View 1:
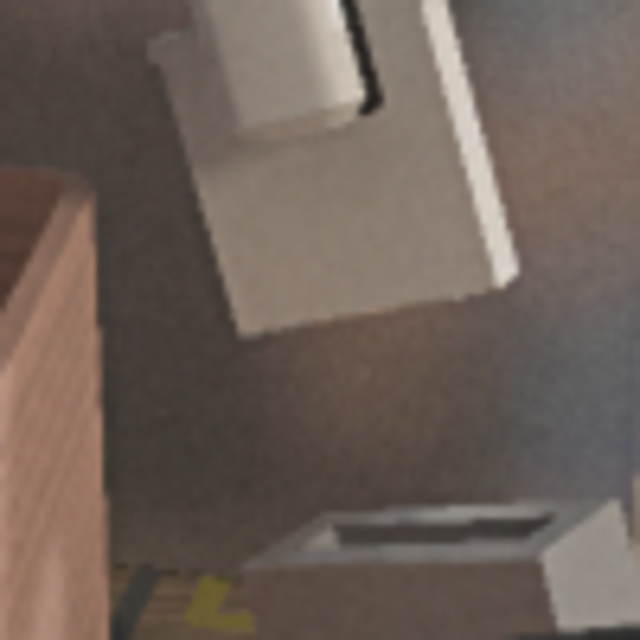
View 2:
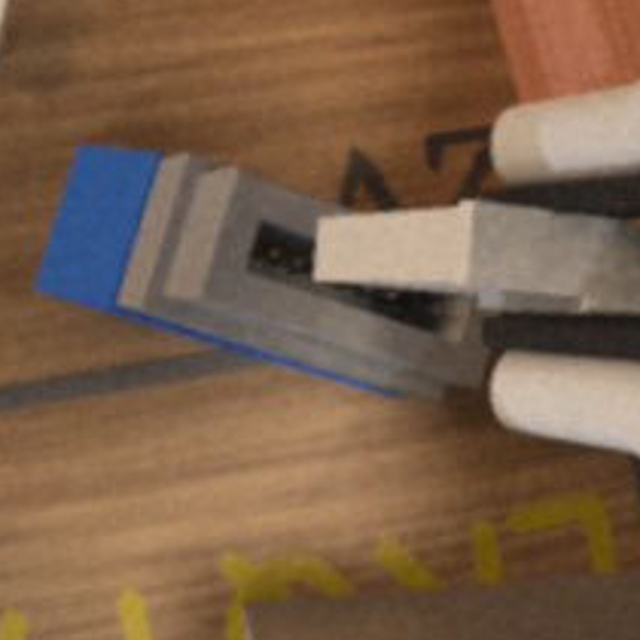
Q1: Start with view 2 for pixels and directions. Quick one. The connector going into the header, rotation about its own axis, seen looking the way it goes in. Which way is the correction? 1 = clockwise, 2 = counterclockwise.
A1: 1
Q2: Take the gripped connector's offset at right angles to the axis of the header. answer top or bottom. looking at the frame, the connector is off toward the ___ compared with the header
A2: top
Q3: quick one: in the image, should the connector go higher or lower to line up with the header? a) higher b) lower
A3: b
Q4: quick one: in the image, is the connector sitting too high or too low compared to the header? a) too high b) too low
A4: a
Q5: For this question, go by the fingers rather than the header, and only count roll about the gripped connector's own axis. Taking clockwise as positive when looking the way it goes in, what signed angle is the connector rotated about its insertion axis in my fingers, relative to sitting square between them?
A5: 5°
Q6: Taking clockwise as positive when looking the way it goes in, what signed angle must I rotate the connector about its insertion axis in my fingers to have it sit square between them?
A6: -5°
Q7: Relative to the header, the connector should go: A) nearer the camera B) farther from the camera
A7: B
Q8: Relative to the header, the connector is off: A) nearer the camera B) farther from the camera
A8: A
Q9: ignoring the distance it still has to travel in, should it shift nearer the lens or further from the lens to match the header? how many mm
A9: further from the lens, 2 mm
